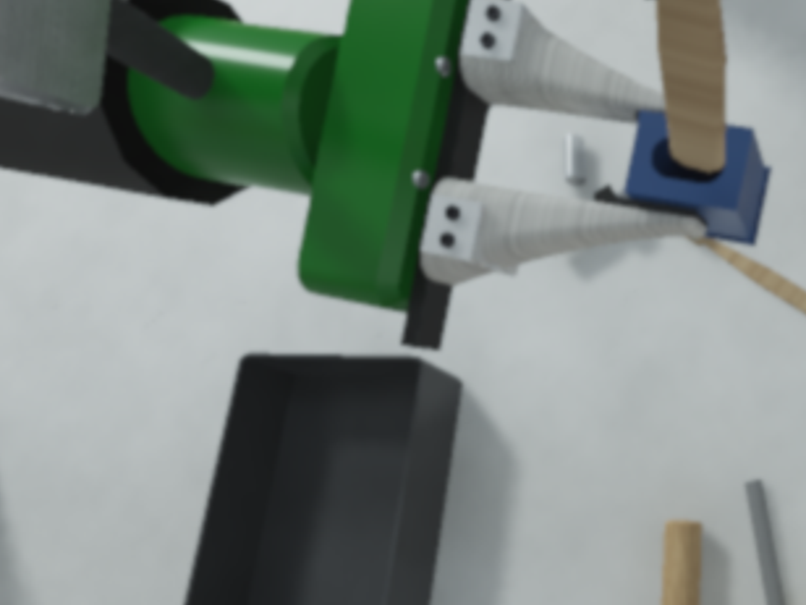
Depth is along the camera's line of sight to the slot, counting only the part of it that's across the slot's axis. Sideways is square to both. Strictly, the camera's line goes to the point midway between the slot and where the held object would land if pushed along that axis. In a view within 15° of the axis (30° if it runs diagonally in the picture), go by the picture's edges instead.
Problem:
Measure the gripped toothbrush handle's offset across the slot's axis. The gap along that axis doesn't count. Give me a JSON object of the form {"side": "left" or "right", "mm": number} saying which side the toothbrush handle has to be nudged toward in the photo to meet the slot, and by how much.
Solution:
{"side": "left", "mm": 2.0}
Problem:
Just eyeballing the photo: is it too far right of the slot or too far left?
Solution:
It's too far right.
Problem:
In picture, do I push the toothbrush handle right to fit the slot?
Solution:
No
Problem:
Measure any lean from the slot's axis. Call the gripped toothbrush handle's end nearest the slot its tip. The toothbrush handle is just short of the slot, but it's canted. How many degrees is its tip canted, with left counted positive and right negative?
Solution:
+12°
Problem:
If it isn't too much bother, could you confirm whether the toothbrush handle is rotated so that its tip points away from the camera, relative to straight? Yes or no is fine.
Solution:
No
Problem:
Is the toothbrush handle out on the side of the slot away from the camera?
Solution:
No
